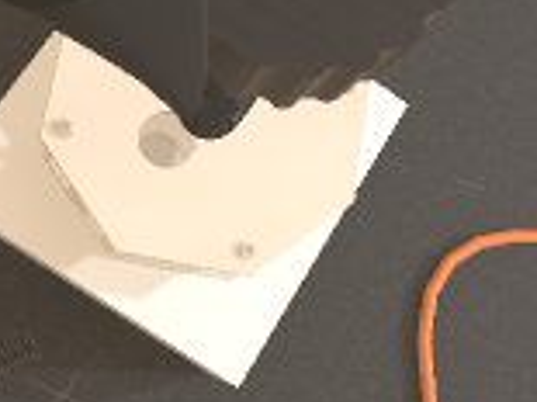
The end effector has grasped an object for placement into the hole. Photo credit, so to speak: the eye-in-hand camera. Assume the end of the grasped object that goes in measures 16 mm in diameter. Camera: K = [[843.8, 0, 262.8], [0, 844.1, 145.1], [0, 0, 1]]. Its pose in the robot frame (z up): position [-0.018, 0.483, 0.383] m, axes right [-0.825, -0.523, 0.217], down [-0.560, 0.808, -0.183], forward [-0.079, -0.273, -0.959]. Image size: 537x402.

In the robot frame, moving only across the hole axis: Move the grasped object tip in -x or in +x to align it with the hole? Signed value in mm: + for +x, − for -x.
5.1

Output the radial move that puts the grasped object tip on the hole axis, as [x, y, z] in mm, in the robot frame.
[5.1, -1.3, 0.0]

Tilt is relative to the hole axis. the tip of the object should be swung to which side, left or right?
left

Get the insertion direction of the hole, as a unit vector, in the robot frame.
[0.00, 0.00, -1.00]

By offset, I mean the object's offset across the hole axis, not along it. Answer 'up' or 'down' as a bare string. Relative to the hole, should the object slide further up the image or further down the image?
up

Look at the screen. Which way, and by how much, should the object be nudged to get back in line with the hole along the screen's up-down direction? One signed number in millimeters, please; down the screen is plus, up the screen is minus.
-3.8 mm

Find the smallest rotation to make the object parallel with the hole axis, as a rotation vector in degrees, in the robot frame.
[2, -2, 0]

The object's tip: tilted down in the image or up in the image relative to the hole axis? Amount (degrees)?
Up, 1°

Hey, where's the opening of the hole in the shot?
(167, 139)

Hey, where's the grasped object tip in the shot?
(209, 108)

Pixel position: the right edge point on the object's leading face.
(239, 109)

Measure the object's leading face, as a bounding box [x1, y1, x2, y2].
[178, 78, 239, 138]

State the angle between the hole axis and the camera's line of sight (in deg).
13°

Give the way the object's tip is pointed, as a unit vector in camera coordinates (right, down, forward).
[-0.17, 0.17, 0.97]

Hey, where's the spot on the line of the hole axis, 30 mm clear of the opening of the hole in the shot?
(179, 118)

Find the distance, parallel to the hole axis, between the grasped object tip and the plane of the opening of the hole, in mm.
Unclear from nearly end-on: roughly 43 to 70 mm. A look from the side would settle it.
